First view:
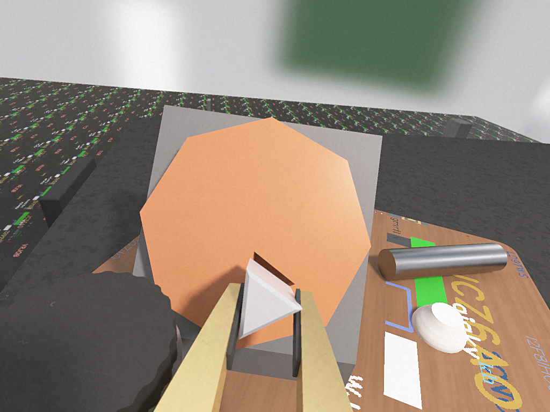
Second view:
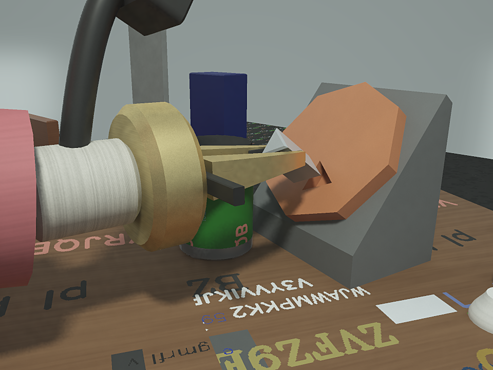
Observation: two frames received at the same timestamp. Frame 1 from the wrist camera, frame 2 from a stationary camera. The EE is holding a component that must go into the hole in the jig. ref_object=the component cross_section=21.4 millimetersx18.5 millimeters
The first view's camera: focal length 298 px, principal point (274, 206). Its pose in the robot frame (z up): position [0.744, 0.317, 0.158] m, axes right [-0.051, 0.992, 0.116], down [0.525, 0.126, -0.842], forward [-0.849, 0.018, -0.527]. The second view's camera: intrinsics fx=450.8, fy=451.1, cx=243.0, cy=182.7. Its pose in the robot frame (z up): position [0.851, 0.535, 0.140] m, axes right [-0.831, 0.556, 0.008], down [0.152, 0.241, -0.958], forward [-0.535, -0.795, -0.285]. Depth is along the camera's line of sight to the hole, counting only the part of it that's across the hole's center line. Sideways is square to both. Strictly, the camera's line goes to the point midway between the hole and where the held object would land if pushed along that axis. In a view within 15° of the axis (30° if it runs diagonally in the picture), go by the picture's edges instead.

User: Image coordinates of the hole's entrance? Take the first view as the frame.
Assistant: (265, 279)
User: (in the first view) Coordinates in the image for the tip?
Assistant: (261, 283)
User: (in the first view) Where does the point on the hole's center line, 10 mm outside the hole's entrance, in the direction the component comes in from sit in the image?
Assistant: (264, 283)
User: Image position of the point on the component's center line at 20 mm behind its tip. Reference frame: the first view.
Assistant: (262, 293)
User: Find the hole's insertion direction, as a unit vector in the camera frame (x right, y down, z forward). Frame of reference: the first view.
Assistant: [0.00, 0.09, 1.00]
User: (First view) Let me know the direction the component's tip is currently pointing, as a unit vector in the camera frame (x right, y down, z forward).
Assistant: [-0.05, 0.08, 1.00]
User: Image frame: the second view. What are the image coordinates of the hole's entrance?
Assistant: (317, 177)
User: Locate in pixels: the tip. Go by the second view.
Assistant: (308, 172)
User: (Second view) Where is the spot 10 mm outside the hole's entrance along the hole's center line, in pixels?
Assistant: (308, 170)
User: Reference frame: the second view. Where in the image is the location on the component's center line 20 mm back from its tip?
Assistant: (291, 157)
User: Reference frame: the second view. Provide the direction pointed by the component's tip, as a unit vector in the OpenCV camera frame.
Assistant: [0.65, 0.45, 0.62]
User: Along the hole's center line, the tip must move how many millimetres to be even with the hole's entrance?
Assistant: 9 mm
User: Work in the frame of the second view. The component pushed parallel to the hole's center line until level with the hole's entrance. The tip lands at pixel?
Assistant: (316, 178)
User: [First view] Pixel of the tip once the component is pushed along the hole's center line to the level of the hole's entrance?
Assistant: (262, 280)
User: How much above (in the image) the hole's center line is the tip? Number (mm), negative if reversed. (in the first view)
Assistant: 0
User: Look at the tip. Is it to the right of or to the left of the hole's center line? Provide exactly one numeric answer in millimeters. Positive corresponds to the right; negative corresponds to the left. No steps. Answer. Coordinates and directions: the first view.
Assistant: -1
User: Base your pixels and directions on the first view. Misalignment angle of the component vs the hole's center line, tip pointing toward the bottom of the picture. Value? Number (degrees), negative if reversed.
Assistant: -1
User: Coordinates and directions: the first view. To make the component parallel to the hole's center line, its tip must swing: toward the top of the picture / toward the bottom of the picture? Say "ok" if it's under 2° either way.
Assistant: ok
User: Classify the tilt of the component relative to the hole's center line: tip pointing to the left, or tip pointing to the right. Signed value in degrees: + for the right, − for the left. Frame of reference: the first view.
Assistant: -3
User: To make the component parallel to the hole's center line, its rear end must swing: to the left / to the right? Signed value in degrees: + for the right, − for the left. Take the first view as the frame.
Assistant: -3
